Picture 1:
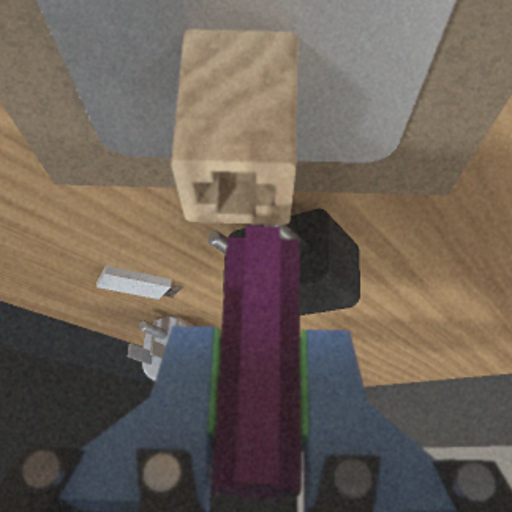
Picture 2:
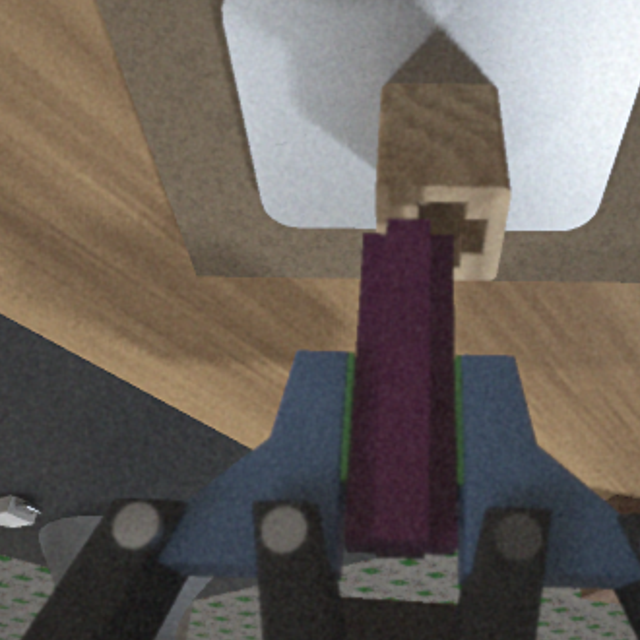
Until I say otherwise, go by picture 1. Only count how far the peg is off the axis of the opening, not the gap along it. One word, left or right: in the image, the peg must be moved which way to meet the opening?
left
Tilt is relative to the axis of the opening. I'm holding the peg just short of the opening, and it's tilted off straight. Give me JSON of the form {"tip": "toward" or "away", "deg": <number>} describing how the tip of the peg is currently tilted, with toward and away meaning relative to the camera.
{"tip": "away", "deg": 9}
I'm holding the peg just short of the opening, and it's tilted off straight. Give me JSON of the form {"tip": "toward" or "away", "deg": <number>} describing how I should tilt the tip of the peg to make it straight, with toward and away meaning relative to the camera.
{"tip": "toward", "deg": 9}
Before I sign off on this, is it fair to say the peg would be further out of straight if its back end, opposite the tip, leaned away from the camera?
No
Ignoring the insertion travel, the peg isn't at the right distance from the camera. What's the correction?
Bring it closer to the camera.
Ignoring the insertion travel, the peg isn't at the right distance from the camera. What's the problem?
It's too far from the camera.
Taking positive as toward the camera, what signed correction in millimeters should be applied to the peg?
+5 mm
